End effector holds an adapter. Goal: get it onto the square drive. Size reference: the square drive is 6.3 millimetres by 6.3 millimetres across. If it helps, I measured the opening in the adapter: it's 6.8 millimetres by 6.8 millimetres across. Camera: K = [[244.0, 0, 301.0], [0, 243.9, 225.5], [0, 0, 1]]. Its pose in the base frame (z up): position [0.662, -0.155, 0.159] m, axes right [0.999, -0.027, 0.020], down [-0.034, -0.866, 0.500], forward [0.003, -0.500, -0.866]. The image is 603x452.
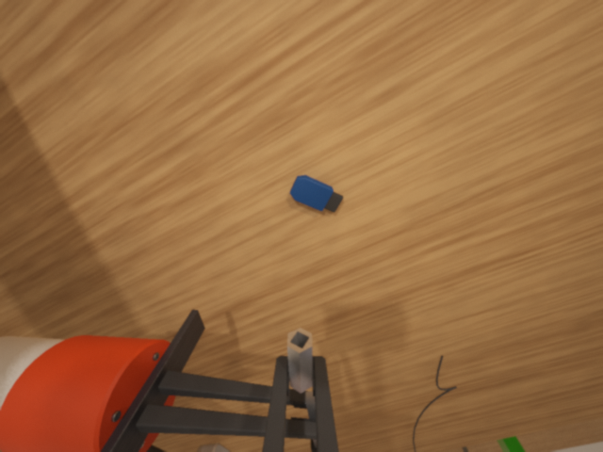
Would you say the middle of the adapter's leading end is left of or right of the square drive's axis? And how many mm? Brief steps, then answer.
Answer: Leading end at [301, 380], square drive at [311, 397]
Gap along the axis ≈ 12.4 mm
Pushed straight on, it lands at [303, 392]
Its miss has a component of 7.0 px left
Scale that way ≈ 1.86 px/mm
Offset = 7.0 / 1.86 = 3.8 mm
Final answer: Left, 3.8 mm

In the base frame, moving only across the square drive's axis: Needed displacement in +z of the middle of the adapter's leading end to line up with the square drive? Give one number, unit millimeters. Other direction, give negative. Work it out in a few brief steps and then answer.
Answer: Move right ≈ 3.8 mm, along [0.98, 0.08, -0.16]
Move away from the camera ≈ -3.2 mm, along [-0.16, -0.04, -0.99]
z: 3.8 × -0.16 + -3.2 × -0.99 = 2.6 mm
Final answer: 2.6

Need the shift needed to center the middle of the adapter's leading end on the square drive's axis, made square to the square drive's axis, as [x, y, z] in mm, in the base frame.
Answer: [4.2, 0.4, 2.6]

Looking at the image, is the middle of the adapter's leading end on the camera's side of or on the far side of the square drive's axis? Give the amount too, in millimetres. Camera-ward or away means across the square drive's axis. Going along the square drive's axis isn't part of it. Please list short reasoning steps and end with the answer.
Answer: Leading end at [301, 380], square drive at [311, 397]
Gap along the axis ≈ 12.4 mm
Pushed straight on, it lands at [303, 392]
Its miss has a component of 6.4 px away from the camera
Scale that way ≈ 1.99 px/mm
Offset = 6.4 / 1.99 = 3.2 mm
Final answer: Far side, 3.2 mm

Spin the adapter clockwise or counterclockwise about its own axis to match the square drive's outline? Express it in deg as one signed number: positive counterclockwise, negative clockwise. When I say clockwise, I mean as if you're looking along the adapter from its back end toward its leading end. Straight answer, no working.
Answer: 31

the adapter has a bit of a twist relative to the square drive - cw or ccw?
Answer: cw

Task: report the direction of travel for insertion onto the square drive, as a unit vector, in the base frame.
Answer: [0.08, -1.00, 0.02]

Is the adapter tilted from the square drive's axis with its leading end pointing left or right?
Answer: Left
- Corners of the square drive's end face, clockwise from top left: [305, 391], [317, 390], [317, 403], [305, 404]
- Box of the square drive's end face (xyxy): [305, 390, 317, 404]
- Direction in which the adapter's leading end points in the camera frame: [0.02, 0.88, 0.48]
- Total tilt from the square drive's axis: 5°
